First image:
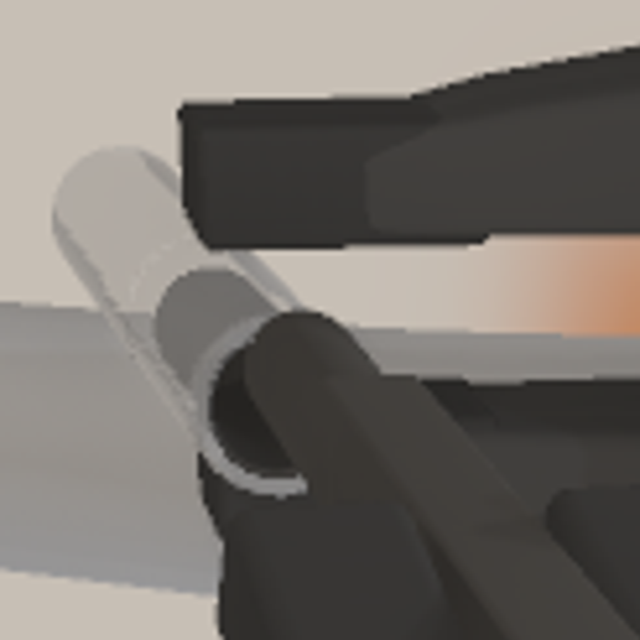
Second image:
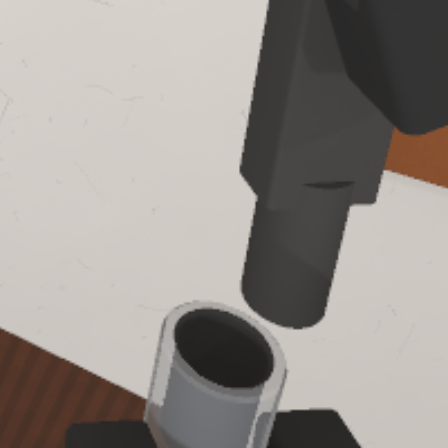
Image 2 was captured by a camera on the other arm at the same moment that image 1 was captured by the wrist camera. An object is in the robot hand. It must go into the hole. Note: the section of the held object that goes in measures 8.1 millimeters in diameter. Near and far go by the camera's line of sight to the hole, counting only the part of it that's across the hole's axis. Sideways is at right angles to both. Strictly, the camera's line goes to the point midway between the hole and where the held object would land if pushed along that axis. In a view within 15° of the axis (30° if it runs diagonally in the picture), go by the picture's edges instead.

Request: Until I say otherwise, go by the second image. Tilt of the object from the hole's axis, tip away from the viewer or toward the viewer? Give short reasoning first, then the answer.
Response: Tip at (281, 299)
30 mm back along its center line: (332, 58)
If it were straight, that would be at (344, 70)
The difference has a component of 8.8 px away from the viewer
At about 5.71 px/mm, that's 8.8 / 5.71 = 1.5 mm
Its rear end leans asin(1.5 / 30) = 3° that way, so its tip points toward the viewer
So: toward
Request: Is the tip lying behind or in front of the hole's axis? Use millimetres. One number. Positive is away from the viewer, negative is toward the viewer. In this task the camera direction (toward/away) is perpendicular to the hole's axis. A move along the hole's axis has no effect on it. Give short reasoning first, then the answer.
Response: The second image: tip at (281, 299), hole at (223, 346)
The first image: tip at (301, 367), hole at (278, 406)
Let g be the gap along the axis, d the offset away from the second image's camera, and s the offset to the right in the second image
s ≈ 4.2 mm
In the second image it looks 6.8 mm out along the axis: 0.67 g + 0.74 d - 0.02 s = 6.8
In the first image it looks -0.9 mm out along the axis: 0.47 g - 0.84 d - 0.27 s = -0.9
Solving: g = 6.5 mm, d = 3.4 mm
So: 3.4
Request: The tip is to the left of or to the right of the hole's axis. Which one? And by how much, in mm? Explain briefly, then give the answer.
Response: Tip at (281, 299), hole at (223, 346)
Gap along the axis ≈ 6.5 mm
Pushed straight in, it lands at (270, 341)
Its miss has a component of 44.5 px to the right
Scale that way ≈ 10.73 px/mm
Offset = 44.5 / 10.73 = 4.1 mm
So: 4.1 mm right
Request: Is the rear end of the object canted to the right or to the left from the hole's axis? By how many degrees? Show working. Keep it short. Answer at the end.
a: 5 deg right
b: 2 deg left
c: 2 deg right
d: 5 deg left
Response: Tip at (281, 299)
30 mm back along its center line: (332, 58)
If it were straight, that would be at (344, 70)
The difference has a component of 14.7 px to the left
At about 12.64 px/mm, that's 14.7 / 12.64 = 1.2 mm
Its rear end leans asin(1.2 / 30) = 2° that way, so its tip points to the right
So: b
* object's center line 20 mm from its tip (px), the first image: (400, 503)
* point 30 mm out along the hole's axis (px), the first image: (459, 625)
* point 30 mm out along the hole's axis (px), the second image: (275, 131)
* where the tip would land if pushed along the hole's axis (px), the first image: (269, 331)
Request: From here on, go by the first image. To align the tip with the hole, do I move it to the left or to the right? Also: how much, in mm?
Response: 0.6 mm right
